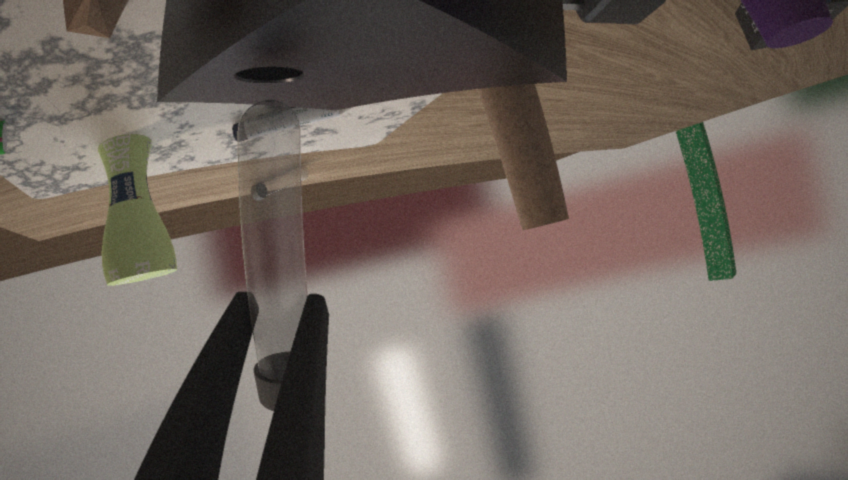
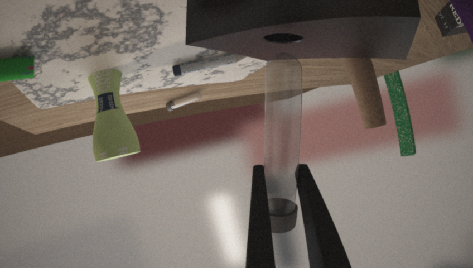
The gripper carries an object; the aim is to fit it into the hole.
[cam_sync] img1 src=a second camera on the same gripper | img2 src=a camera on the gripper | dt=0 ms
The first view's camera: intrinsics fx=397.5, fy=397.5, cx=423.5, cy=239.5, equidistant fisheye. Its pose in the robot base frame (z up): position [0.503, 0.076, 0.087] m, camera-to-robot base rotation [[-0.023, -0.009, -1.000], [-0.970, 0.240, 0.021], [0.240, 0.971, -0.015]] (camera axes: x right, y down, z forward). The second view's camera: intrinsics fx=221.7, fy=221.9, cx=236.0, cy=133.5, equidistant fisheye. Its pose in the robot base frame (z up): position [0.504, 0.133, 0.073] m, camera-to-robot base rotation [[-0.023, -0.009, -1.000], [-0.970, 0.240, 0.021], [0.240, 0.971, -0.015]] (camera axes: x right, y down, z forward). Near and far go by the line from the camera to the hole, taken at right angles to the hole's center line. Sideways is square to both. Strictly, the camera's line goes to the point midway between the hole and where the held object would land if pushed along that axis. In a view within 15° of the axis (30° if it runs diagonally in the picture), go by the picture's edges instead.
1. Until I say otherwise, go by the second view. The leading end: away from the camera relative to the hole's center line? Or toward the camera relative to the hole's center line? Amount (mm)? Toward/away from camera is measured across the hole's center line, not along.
Away, 0.2 mm
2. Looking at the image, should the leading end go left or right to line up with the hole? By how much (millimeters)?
0.0 mm
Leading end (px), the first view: [269, 100]
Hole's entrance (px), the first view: [269, 75]
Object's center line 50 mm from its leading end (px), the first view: [277, 293]
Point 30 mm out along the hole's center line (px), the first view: [269, 192]
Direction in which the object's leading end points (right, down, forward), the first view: [0.00, -0.98, -0.18]
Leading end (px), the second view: [283, 53]
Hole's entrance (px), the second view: [283, 38]
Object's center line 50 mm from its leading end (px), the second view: [281, 165]
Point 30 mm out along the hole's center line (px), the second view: [283, 106]
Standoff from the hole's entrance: 6.6 mm
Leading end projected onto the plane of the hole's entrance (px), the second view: [283, 38]
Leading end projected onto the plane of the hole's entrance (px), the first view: [269, 75]
